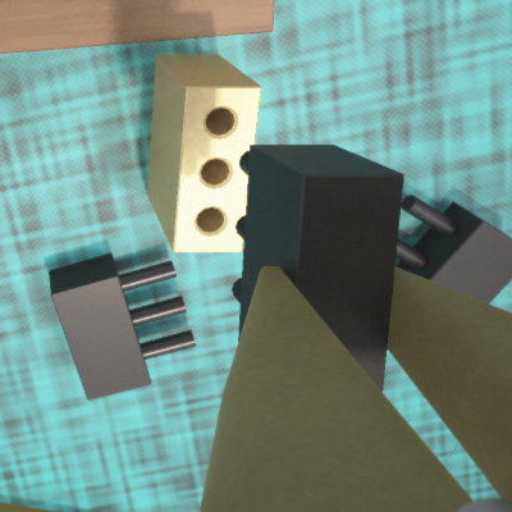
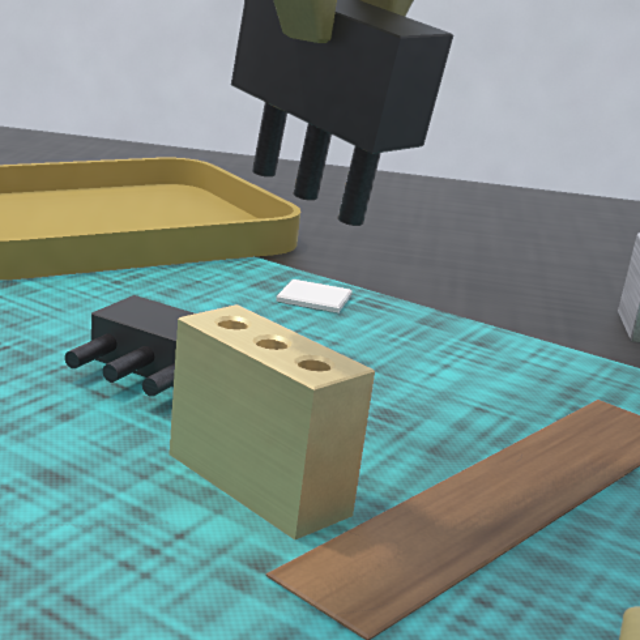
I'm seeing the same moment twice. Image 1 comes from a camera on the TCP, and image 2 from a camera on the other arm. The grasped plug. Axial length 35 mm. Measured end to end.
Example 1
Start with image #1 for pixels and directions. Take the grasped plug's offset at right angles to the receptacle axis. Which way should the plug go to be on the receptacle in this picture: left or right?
right
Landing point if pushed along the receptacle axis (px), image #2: (288, 342)
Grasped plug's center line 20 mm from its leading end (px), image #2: (328, 90)
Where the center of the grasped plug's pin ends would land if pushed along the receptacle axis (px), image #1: (204, 165)
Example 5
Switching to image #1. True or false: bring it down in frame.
True
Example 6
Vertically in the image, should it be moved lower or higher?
Lower
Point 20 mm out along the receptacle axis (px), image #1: (244, 212)
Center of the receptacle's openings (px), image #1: (215, 173)
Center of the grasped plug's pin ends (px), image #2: (305, 195)
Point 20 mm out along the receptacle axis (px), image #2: (282, 245)
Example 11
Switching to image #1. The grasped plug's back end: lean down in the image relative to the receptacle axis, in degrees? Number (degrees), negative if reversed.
-8
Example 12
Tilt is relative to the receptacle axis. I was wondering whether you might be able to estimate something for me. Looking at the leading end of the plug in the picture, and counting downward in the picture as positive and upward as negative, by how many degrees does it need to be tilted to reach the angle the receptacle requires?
-8°
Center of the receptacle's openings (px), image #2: (272, 342)
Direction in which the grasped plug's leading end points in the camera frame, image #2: [-0.13, 0.84, 0.52]
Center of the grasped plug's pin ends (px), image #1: (248, 226)
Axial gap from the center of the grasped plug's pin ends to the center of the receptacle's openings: 29.9 mm
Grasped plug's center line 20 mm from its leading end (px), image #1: (295, 269)
